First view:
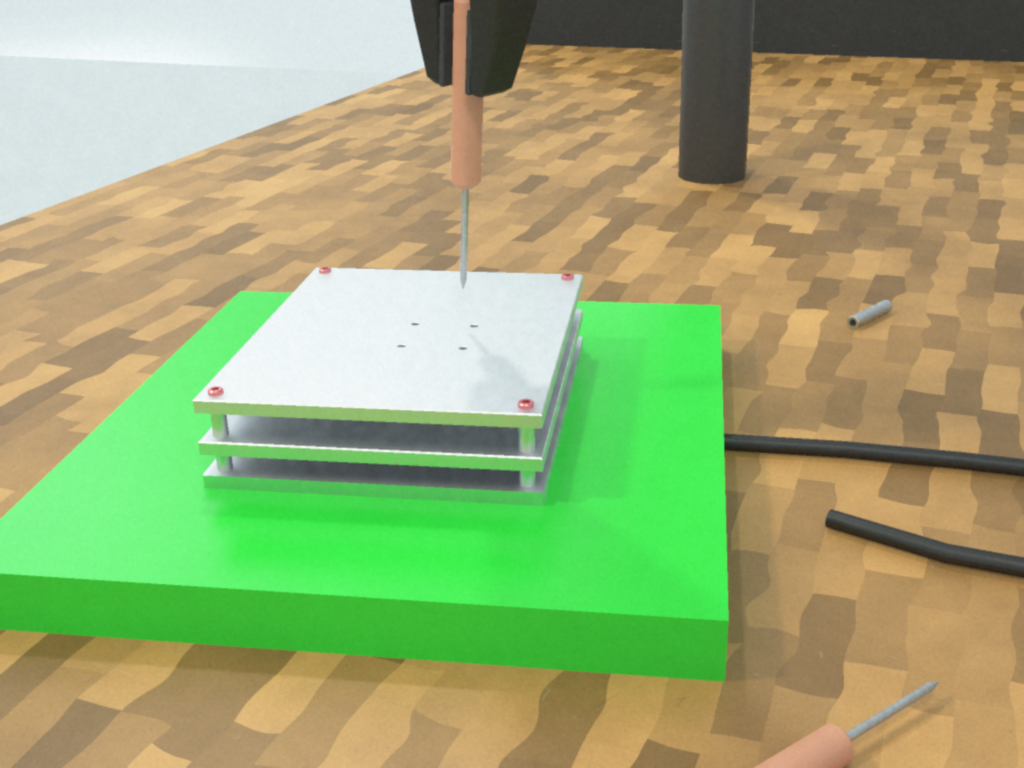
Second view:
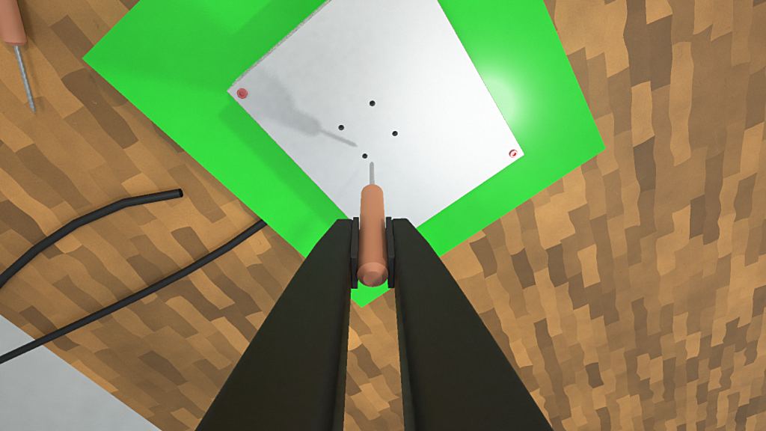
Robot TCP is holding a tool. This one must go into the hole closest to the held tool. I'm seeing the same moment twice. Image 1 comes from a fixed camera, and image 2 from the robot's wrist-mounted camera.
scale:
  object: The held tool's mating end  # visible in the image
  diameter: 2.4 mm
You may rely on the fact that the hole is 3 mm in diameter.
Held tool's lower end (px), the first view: (463, 289)
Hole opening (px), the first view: (474, 325)
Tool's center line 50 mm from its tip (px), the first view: (466, 150)
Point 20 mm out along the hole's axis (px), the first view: (472, 271)
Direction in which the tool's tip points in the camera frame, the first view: [-0.04, 0.88, 0.48]
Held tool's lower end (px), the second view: (371, 161)
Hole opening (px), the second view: (364, 156)
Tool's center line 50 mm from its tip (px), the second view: (372, 205)
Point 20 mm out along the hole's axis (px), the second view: (368, 170)
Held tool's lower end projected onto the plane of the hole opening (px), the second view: (369, 152)
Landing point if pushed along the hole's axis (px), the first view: (464, 325)
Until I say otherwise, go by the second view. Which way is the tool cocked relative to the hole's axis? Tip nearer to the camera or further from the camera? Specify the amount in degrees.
Further, 3°
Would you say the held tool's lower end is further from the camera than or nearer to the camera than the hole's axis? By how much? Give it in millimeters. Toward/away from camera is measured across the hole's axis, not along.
Nearer, 1.7 mm
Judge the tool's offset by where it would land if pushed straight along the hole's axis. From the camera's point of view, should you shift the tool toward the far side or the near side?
The far side
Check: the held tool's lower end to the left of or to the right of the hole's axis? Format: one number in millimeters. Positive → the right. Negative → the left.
3.0
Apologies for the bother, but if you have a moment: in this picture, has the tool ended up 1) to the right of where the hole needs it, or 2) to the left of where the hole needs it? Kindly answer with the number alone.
1
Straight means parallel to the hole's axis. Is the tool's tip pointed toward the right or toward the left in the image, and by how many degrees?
Toward the right, 6°
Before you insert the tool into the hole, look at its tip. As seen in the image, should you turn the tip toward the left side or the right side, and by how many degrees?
The left side, 6 degrees
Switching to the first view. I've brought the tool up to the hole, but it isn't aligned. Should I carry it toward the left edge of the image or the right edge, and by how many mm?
The right edge, 3.4 mm
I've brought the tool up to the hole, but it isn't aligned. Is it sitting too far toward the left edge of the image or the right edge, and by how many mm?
The left edge, 3.4 mm
